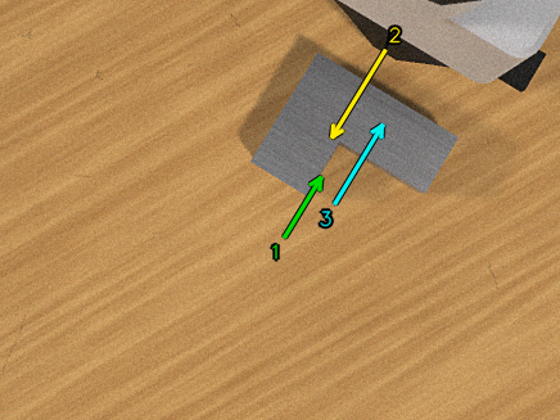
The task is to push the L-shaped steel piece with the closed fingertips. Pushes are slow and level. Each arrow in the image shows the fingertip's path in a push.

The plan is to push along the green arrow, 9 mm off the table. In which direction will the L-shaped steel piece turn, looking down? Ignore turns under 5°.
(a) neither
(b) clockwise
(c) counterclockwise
a
